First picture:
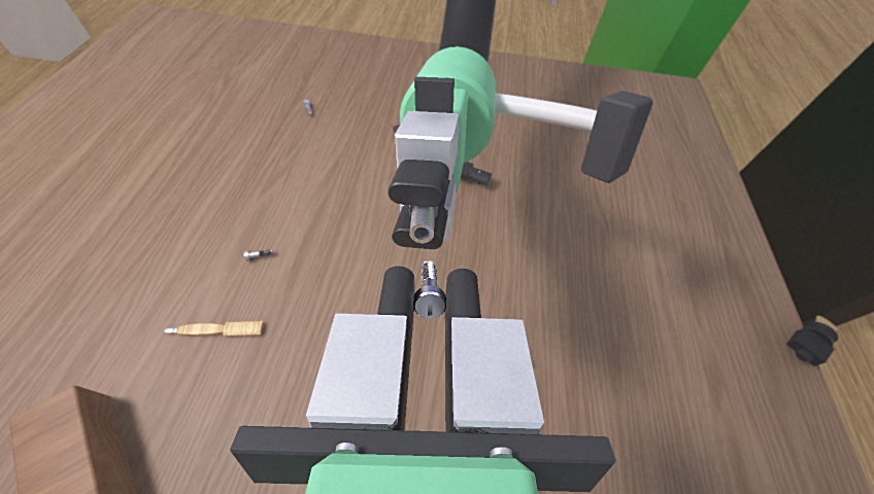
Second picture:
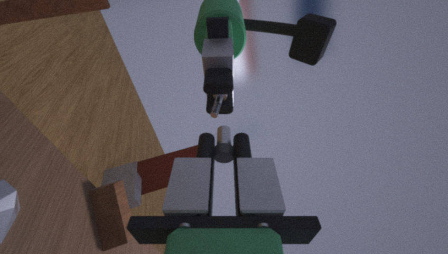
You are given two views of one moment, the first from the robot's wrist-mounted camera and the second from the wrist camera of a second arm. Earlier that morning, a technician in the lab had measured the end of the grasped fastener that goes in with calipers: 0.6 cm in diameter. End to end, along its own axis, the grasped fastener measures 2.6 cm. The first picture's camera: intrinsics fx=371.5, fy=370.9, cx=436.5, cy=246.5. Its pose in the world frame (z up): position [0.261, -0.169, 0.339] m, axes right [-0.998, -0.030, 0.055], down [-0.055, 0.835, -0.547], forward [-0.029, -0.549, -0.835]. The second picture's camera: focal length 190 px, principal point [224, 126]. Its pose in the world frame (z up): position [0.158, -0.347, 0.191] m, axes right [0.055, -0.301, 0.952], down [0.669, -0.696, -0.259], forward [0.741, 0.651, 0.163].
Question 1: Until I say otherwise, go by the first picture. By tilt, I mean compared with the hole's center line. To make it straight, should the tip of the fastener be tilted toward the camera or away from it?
The tip should be tilted 11° toward the camera.
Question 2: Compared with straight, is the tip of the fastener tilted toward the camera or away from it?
The tip is tilted 11° away from the camera.
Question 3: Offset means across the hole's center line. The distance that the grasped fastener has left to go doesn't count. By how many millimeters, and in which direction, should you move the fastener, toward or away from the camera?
7 mm toward the camera
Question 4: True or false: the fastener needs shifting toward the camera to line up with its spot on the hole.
True
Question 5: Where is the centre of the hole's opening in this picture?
[421, 233]
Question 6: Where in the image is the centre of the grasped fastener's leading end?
[429, 266]
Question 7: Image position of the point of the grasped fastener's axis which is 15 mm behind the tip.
[429, 287]
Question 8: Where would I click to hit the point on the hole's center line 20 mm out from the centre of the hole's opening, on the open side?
[419, 266]
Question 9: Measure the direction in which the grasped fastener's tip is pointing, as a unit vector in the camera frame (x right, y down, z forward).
[-0.03, -0.47, 0.88]
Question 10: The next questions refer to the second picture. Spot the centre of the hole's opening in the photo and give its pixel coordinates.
[223, 130]
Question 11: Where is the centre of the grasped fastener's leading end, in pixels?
[213, 115]
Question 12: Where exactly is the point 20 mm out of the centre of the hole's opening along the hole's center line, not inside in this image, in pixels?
[223, 111]
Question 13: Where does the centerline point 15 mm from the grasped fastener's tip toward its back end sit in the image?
[218, 102]
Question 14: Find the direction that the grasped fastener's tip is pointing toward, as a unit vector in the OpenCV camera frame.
[-0.19, 0.76, -0.62]
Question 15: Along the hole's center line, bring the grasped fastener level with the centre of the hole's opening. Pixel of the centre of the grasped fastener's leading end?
[213, 127]
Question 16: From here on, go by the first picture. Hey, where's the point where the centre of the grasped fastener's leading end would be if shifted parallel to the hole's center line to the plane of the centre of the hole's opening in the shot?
[429, 248]
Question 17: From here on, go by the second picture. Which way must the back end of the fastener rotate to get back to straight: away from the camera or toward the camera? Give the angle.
Away from the camera, 3°
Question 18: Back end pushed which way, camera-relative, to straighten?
Away from the camera.
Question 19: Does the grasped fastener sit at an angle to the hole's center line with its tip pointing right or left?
left
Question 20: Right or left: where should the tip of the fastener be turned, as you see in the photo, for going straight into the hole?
right
